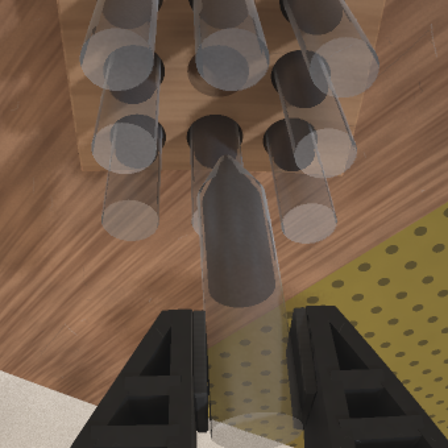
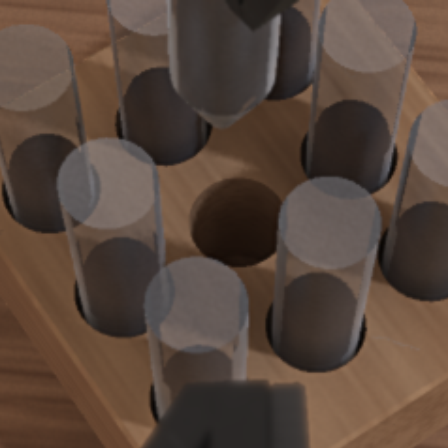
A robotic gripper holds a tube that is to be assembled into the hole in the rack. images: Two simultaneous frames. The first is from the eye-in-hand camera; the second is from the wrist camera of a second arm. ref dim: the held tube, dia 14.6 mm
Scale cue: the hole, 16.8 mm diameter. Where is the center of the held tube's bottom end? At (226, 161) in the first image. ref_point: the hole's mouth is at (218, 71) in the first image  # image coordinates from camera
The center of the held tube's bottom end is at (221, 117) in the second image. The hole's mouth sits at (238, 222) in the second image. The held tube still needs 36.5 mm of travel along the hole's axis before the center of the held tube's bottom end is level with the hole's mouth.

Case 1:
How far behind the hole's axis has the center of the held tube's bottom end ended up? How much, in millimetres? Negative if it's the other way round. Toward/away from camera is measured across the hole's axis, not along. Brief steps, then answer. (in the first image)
The first image: tip at (226, 161), hole at (218, 71)
The second image: tip at (221, 117), hole at (238, 222)
Let g be the gap along the axis, d the offset away from the first image's camera, and s the offset to the right in the first image
s ≈ -0.3 mm
In the first image it looks 20.7 mm out along the axis: 0.49 g + 0.87 d = 20.7
In the second image it looks 14.9 mm out along the axis: 0.46 g - 0.6 d - 0.65 s = 14.9
Solving: g = 36.3 mm, d = 3.3 mm
So: 3.3

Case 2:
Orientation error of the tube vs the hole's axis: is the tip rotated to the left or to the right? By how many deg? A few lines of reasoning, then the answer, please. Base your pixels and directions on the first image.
Tip at (226, 161)
50 mm back along its center line: (248, 345)
If it were straight, that would be at (240, 345)
The difference has a component of 7.6 px to the right
At about 5.84 px/mm, that's 7.6 / 5.84 = 1.3 mm
Its rear end leans asin(1.3 / 50) = 1° that way, so its tip points to the left
So: left, 1 degree
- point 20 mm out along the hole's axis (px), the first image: (222, 110)
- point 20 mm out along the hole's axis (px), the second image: (239, 162)
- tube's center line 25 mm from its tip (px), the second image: (223, 18)
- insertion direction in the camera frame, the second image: [-0.01, 0.29, 0.96]
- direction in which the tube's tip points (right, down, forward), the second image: [-0.03, 0.27, 0.96]
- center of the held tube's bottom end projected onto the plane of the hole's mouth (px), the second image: (222, 233)
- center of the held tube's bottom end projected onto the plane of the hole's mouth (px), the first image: (218, 82)
